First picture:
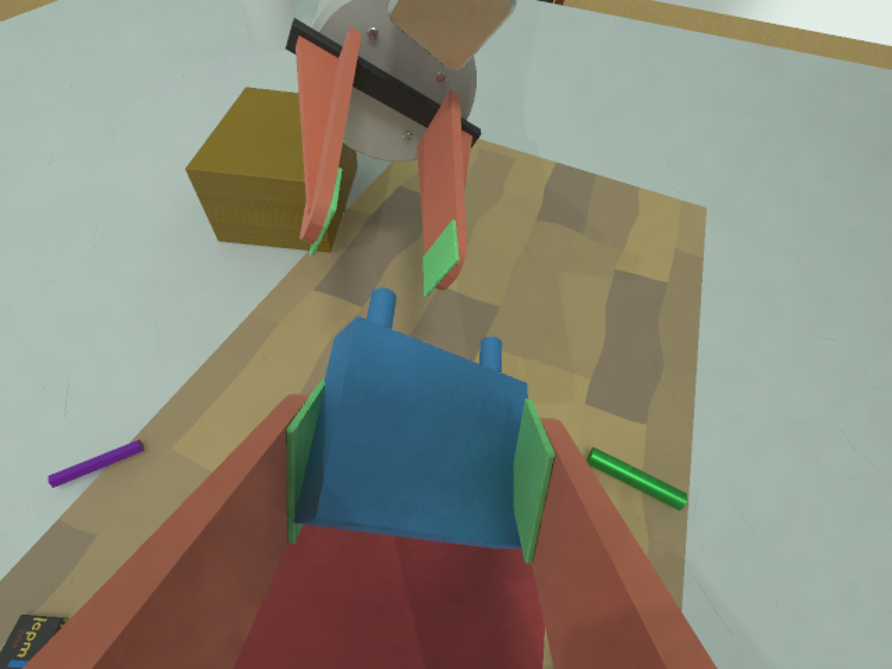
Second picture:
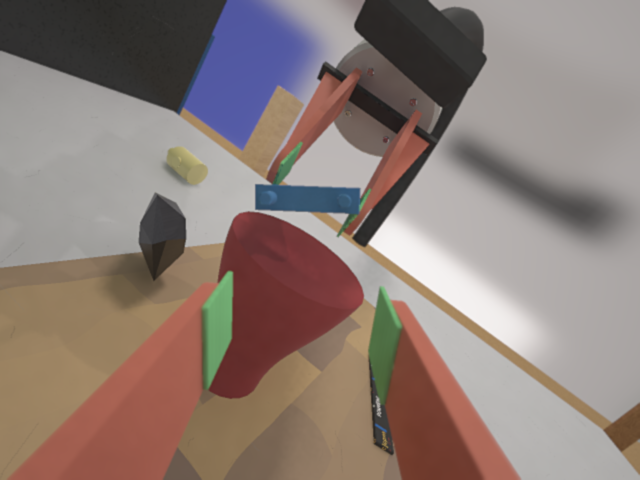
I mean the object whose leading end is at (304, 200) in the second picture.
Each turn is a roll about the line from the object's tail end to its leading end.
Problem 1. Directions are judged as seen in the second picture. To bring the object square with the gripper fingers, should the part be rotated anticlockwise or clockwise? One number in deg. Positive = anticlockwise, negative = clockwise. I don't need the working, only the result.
-32
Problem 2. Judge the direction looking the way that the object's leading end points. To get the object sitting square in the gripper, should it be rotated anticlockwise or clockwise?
anticlockwise
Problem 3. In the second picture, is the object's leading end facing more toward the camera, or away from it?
toward
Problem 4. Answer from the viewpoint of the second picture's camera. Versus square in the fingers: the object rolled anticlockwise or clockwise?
anticlockwise
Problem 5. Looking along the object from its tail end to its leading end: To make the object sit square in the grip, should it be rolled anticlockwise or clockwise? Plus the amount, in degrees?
anticlockwise, 32 degrees
